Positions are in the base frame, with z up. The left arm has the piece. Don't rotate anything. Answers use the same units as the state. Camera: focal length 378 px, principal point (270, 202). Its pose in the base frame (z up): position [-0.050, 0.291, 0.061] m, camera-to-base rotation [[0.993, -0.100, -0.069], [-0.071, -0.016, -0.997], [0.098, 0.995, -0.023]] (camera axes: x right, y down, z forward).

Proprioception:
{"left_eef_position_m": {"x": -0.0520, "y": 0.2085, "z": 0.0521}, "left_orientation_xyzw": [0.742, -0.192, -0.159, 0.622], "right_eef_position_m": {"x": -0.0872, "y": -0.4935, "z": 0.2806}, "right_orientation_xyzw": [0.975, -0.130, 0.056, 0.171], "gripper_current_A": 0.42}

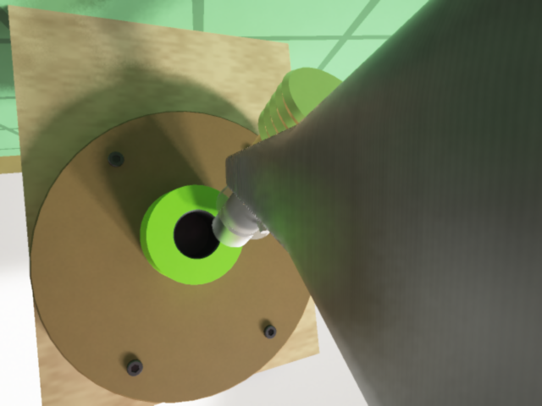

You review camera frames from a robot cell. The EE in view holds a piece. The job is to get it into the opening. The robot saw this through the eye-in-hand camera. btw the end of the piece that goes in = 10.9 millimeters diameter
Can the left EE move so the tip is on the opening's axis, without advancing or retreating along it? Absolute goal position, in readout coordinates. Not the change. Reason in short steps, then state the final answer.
Now at {"x": -0.0520, "y": 0.2085, "z": 0.0521}
Move by {"x": -0.0071, "y": 0.0043, "z": 0.0003}
x: -0.0520 - 0.0071 = -0.0591
y: 0.2085 + 0.0043 = 0.2128
z: 0.0521 + 0.0003 = 0.0524
So: {"x": -0.0591, "y": 0.2128, "z": 0.0524}
